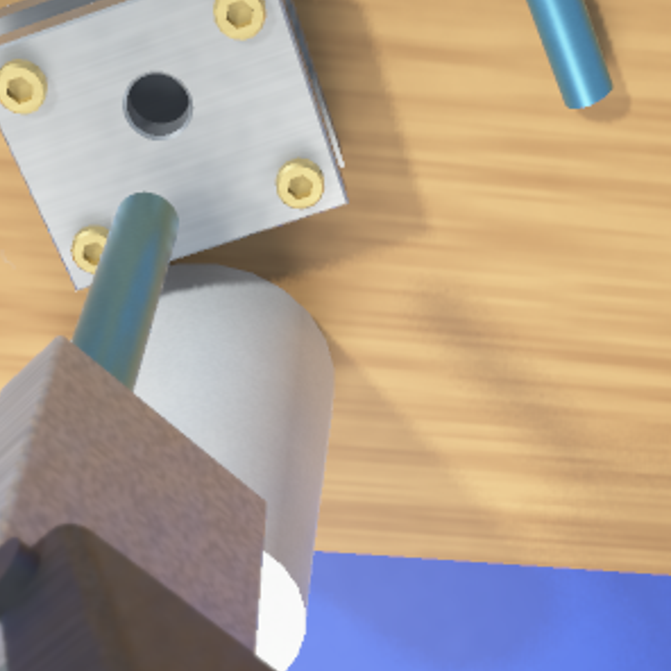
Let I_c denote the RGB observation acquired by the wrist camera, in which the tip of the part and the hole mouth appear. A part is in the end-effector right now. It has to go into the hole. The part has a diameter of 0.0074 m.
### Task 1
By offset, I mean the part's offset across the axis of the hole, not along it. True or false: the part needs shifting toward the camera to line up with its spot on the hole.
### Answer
True
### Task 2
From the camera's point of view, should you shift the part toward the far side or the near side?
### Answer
The near side
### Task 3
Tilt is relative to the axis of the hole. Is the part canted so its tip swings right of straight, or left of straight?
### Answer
Right
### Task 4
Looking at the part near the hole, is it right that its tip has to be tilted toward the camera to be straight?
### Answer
No
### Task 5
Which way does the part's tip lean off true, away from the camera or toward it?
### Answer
Toward
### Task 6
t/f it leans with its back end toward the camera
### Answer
false
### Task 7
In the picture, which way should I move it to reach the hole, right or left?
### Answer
left
